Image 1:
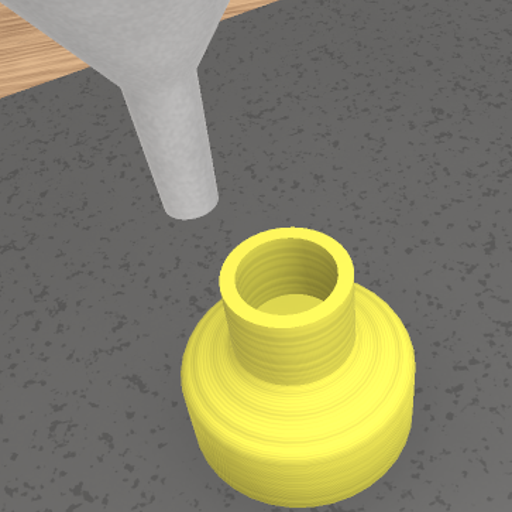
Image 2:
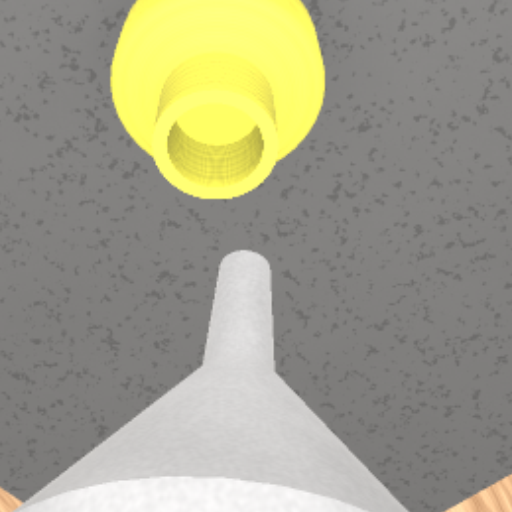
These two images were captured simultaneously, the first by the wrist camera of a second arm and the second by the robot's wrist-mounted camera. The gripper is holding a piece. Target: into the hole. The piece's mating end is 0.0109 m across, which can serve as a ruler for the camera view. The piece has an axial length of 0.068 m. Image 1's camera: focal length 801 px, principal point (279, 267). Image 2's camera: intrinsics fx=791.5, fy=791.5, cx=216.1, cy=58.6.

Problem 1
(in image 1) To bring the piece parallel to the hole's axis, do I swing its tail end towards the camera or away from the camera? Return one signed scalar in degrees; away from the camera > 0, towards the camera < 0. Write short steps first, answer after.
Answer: If it were straight, the piece would be seen about 49° from end-on
It's seen about 54° from end-on
Its tail end leans 54 - 49 = 5° away from the camera, so its tip points towards the camera
Answer: -5
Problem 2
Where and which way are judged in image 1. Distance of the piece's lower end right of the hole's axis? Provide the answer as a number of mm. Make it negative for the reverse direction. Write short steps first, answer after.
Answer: Tip at (191, 201), hole at (286, 274)
Gap along the axis ≈ 20.5 mm
Pushed straight in, it lands at (210, 287)
Its miss has a component of 76.5 px left
Scale that way ≈ 5.66 px/mm
Offset = 76.5 / 5.66 = 13.5 mm
Answer: -13.5
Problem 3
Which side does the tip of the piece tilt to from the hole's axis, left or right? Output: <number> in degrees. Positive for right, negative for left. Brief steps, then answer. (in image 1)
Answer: Tip at (191, 201)
30 mm back along its center line: (144, 24)
If it were straight, that would be at (152, 32)
The difference has a component of 7.8 px left
At about 7.62 px/mm, that's 7.8 / 7.62 = 1.0 mm
Its tail end leans asin(1.0 / 30) = 2° that way, so its tip points right
Answer: 2
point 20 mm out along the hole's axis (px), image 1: (275, 190)
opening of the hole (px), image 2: (215, 146)
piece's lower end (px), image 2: (244, 269)
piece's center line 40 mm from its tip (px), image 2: (230, 490)
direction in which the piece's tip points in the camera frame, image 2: [0.08, -0.47, 0.88]
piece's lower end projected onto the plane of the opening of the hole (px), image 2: (243, 201)
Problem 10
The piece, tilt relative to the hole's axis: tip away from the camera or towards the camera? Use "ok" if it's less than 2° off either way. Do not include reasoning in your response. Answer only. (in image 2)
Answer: towards
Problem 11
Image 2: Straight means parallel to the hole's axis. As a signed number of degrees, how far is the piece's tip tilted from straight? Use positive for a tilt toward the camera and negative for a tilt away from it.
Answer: +4°
